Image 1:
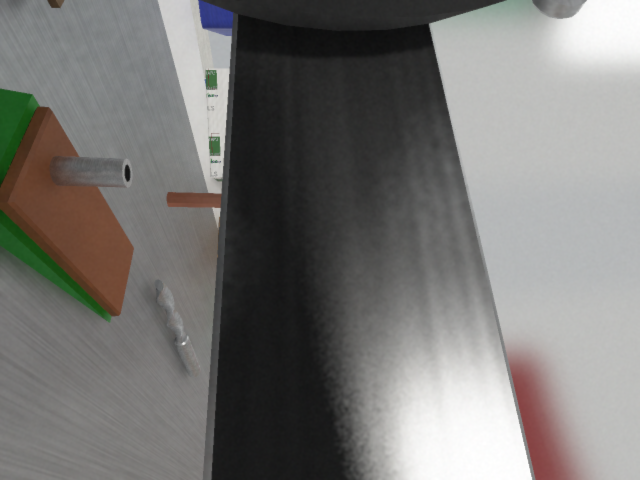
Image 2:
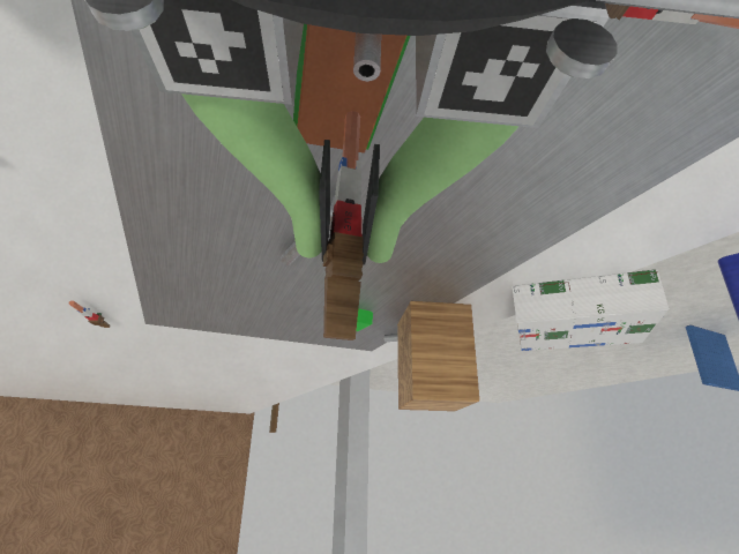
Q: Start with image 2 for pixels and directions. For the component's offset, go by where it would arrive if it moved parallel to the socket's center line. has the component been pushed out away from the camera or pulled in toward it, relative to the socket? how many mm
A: pushed out away from the camera, 8.0 mm

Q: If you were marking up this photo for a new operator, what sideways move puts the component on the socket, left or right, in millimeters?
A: Right, 3.2 mm

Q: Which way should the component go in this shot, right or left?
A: It should go right.

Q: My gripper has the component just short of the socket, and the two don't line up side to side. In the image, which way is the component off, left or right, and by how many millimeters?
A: Left, 3.2 mm
